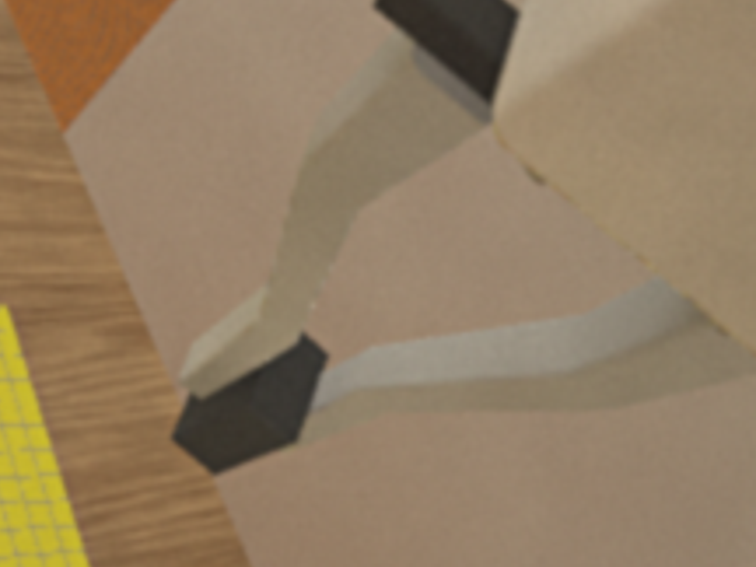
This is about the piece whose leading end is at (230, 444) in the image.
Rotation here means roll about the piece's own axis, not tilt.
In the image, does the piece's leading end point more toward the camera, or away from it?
toward

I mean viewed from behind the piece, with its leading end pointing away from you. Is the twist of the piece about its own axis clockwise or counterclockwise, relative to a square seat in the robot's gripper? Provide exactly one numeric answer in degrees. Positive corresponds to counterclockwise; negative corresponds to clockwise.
5.9
